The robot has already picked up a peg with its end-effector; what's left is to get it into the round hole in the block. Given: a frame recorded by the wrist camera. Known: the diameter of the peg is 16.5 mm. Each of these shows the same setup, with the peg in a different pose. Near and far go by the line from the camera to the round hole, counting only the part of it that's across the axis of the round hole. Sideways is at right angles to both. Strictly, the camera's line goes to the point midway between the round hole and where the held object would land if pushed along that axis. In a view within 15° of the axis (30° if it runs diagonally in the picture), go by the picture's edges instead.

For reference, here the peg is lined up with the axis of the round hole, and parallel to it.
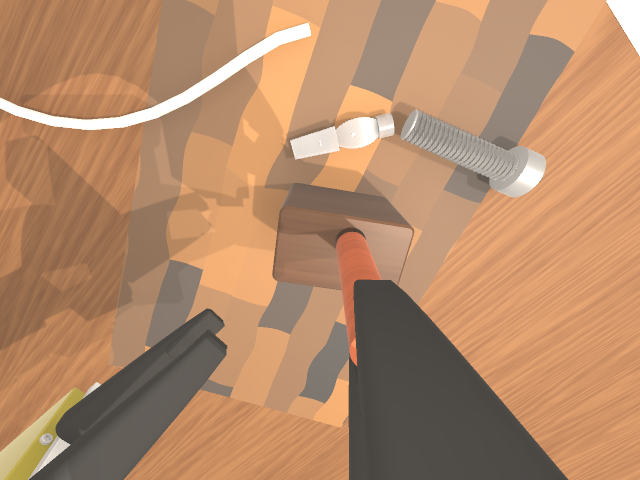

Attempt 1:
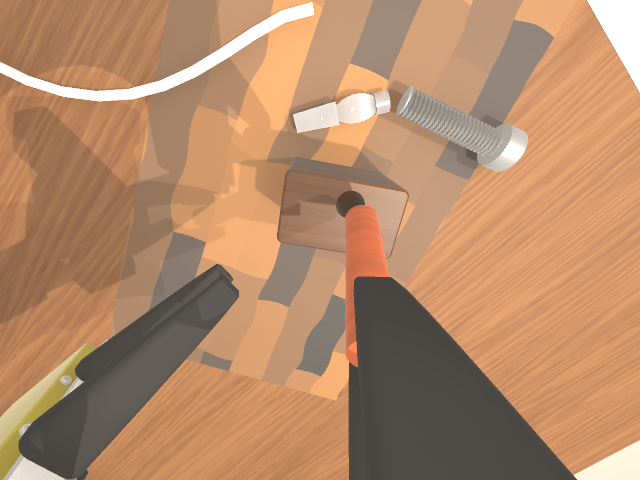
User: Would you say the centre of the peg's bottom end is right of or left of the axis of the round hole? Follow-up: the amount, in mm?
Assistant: Right, 2 mm

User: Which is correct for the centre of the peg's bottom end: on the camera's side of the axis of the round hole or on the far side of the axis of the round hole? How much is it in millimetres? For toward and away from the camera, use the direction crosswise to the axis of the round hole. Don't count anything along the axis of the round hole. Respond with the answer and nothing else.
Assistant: Far side, 1 mm
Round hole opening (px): (350, 205)
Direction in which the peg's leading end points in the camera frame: [0.07, -0.58, 0.81]

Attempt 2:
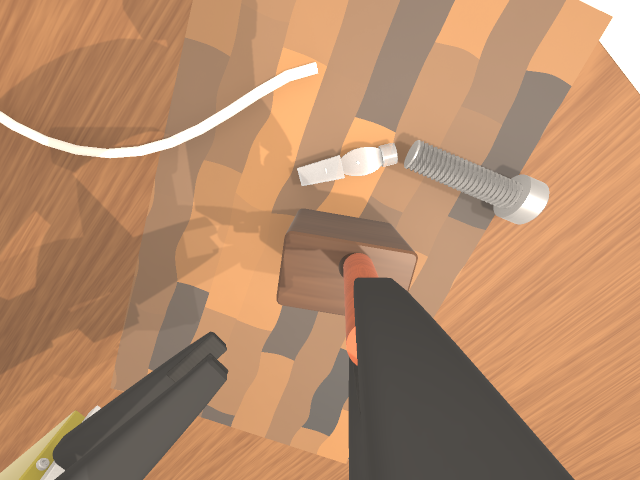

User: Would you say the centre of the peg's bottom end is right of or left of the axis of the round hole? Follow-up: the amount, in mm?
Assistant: Right, 2 mm

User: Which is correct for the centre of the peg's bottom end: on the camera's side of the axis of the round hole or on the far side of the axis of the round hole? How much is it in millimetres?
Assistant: 0 mm
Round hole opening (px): (354, 267)
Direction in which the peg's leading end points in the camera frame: [0.07, -0.20, 0.98]

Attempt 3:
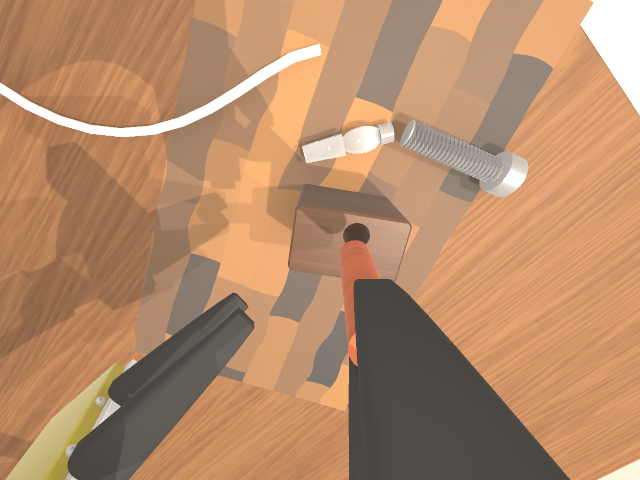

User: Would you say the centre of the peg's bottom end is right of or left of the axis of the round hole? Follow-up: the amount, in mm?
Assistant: Left, 4 mm

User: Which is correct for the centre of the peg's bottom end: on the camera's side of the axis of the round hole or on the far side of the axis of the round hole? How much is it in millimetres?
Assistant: Camera's side, 2 mm
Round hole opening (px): (356, 235)
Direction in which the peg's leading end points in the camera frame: [0.03, -0.31, 0.95]
